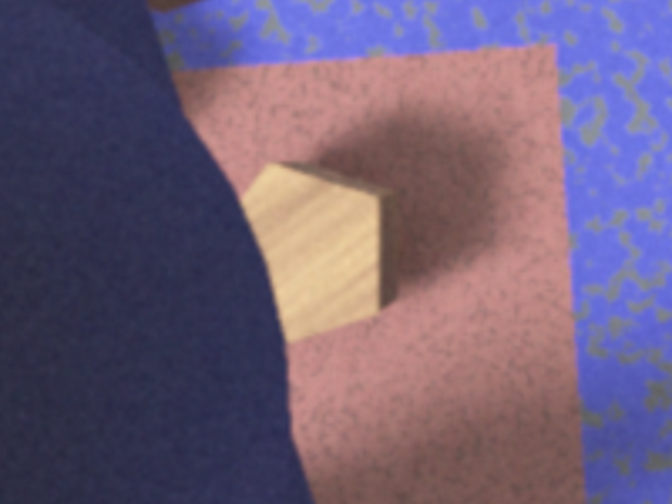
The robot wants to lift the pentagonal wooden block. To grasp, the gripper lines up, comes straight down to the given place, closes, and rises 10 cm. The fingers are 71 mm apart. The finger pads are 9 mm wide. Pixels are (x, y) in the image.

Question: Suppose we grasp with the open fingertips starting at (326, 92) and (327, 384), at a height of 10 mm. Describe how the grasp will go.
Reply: It's held firmly, and lifts cleanly.
